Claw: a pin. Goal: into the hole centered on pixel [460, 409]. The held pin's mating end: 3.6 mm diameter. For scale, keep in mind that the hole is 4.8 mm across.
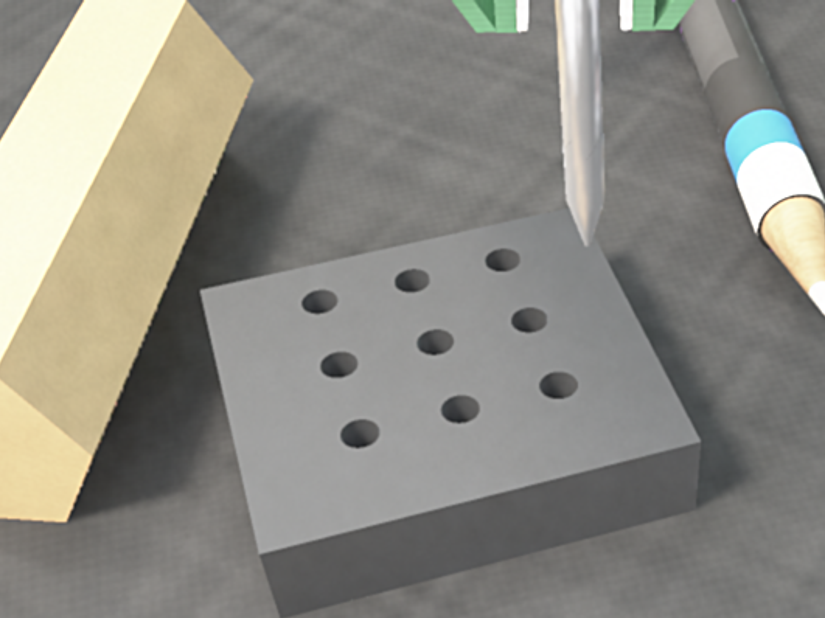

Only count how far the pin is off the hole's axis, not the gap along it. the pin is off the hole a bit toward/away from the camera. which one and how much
toward, 14.2 mm
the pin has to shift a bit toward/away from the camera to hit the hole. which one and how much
away, 14.2 mm
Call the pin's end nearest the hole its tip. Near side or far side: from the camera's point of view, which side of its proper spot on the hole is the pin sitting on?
Near side
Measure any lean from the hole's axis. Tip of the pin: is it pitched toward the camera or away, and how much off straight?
Toward, 2°
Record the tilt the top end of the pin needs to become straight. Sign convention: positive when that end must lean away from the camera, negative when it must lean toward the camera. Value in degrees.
-2°
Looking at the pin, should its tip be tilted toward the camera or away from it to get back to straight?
away
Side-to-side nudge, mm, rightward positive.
-14.7 mm
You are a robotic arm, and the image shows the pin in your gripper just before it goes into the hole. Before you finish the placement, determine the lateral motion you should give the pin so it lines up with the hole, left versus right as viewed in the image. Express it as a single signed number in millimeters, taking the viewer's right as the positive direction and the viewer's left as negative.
-14.7 mm
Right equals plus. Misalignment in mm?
14.7 mm
